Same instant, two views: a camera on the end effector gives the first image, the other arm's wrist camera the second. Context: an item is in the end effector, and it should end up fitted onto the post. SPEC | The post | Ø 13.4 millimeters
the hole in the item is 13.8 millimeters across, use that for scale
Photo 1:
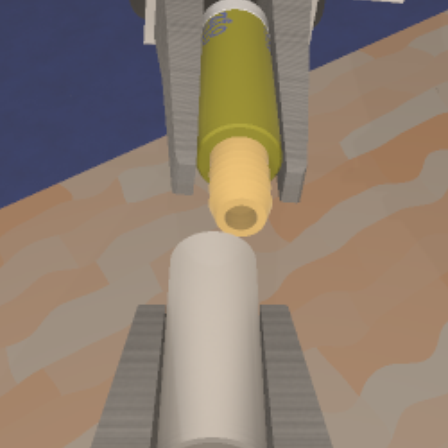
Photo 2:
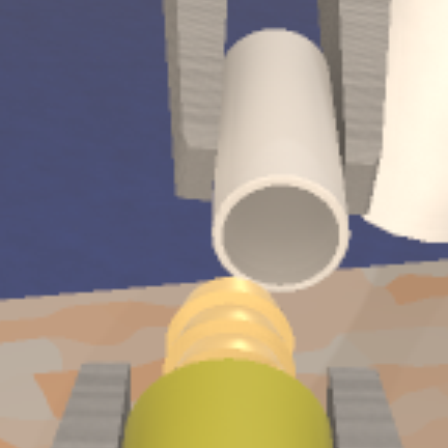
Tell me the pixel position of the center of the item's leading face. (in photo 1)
(213, 262)
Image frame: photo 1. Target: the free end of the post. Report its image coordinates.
(241, 217)
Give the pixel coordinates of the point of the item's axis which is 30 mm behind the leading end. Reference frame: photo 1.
(212, 402)
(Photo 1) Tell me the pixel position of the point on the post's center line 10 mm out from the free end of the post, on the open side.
(242, 252)
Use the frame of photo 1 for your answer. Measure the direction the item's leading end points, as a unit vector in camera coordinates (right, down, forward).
[-0.02, -0.54, 0.84]
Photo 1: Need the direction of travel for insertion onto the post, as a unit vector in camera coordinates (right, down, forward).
[-0.02, -0.54, 0.84]
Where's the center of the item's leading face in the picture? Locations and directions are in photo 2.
(280, 236)
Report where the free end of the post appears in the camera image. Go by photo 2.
(230, 317)
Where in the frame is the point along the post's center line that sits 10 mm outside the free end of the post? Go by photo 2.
(231, 265)
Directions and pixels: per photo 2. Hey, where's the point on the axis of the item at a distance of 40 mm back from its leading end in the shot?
(274, 83)
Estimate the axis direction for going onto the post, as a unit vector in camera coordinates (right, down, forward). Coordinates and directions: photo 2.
[-0.01, 0.39, -0.92]
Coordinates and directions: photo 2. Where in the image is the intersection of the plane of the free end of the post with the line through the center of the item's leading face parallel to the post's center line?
(283, 309)
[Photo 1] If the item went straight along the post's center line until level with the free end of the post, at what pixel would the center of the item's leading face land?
(213, 211)
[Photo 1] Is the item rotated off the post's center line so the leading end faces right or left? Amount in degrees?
0 deg
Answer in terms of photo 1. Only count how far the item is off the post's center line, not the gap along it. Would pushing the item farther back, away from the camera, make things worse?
No
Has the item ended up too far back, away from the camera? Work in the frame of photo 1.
No
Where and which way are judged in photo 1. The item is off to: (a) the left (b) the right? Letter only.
a
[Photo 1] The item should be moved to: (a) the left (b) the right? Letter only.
b
